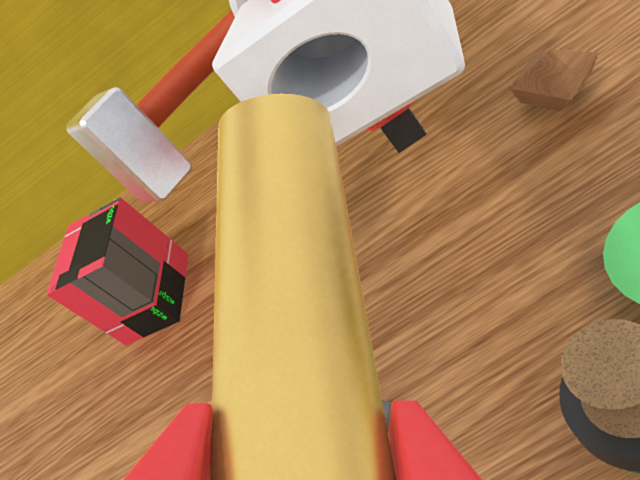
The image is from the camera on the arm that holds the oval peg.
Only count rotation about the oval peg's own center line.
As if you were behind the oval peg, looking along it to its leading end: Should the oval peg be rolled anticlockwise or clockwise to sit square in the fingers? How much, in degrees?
3° clockwise

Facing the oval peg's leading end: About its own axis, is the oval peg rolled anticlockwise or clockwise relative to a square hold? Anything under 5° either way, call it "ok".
ok

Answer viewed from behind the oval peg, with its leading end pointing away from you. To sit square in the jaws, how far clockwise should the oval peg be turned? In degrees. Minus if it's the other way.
3
